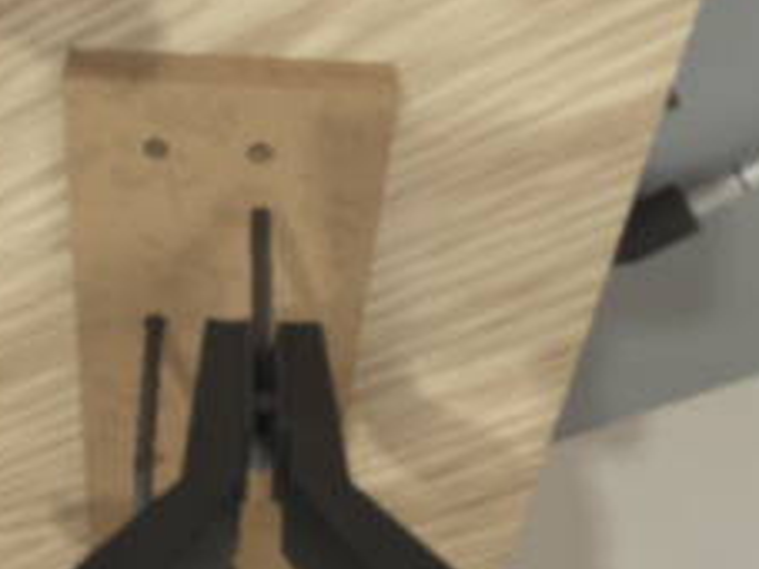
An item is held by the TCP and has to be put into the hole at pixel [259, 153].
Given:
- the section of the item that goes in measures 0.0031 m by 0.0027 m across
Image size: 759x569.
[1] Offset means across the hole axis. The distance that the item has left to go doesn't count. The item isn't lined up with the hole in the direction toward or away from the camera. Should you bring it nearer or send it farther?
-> Nearer
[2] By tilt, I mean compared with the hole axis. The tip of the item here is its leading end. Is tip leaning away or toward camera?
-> toward
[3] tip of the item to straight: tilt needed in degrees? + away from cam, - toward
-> +5°
